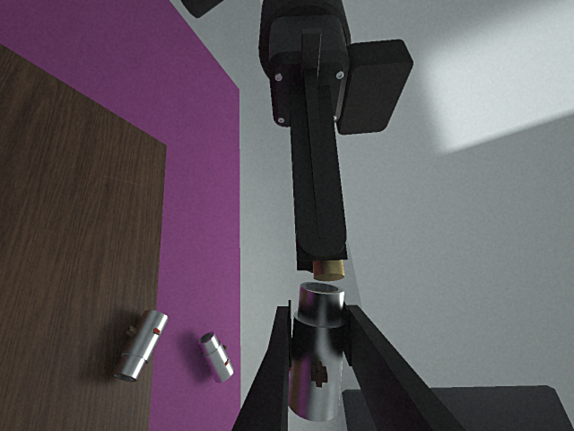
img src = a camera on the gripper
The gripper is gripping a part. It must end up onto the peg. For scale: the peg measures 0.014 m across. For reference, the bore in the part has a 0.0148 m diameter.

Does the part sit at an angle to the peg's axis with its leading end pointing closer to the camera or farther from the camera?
closer
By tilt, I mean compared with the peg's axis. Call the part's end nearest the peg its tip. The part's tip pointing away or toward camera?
toward
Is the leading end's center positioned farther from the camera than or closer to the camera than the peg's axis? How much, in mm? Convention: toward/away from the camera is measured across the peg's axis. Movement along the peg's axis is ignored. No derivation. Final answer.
1.6 mm closer
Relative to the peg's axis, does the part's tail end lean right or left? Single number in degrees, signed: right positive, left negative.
-9.3
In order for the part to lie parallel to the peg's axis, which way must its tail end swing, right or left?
right
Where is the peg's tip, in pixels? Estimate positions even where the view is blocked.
(328,277)
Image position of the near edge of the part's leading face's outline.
(319,292)
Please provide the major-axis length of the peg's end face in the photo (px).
31
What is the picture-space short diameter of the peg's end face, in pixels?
8
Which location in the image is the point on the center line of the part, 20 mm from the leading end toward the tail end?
(318,332)
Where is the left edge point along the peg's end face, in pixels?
(313,278)
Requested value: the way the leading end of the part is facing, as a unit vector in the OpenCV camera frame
[0.09, -1.00, 0.04]
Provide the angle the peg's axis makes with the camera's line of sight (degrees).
75.5
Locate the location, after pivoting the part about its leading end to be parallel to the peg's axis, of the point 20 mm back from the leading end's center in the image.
(325,337)
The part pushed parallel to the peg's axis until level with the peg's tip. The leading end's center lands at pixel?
(320,276)
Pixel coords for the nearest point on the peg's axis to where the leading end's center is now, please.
(329,287)
